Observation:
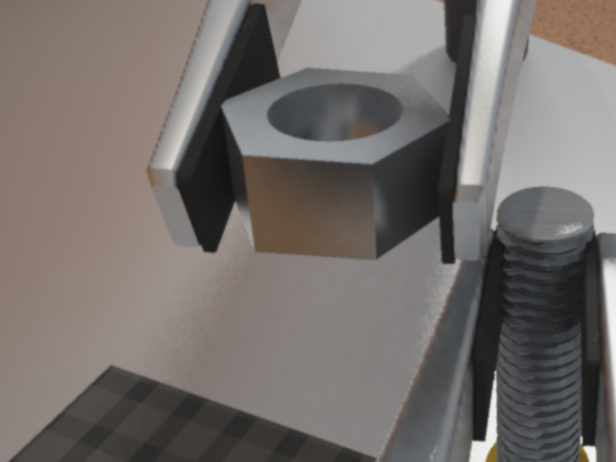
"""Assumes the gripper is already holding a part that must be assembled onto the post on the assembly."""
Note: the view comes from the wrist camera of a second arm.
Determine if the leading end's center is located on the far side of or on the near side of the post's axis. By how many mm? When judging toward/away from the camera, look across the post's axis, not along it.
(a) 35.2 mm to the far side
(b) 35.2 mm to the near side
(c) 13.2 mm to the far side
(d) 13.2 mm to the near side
d

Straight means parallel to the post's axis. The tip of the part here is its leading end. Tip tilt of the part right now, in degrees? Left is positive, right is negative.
+2°

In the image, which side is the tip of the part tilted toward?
Left

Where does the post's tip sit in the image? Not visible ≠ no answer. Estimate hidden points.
(545, 209)

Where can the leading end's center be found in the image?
(342, 202)

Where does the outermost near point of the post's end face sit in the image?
(551, 235)

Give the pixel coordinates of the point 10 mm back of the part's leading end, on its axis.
(337, 135)

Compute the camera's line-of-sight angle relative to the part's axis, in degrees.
58

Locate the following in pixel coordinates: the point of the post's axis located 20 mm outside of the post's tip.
(549, 94)

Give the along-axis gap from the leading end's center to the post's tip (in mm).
10.8

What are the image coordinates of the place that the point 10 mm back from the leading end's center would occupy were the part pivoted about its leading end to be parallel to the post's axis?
(335, 135)

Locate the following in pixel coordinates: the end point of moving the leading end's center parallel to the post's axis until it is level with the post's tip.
(348, 267)

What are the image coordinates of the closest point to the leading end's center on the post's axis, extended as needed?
(547, 149)

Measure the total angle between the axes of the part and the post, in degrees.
2
